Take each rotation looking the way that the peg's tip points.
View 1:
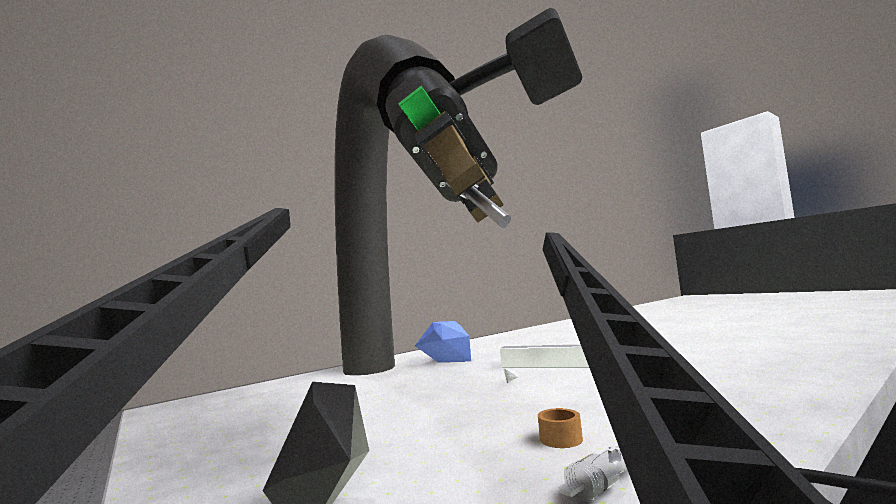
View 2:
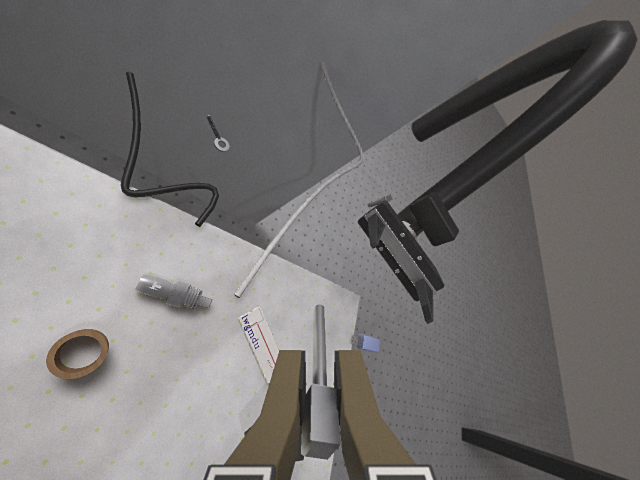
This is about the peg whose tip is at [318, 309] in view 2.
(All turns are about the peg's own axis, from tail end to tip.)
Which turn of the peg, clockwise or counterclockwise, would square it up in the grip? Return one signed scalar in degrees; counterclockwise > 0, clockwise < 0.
19.7
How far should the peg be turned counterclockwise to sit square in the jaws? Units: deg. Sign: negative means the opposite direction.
19.7
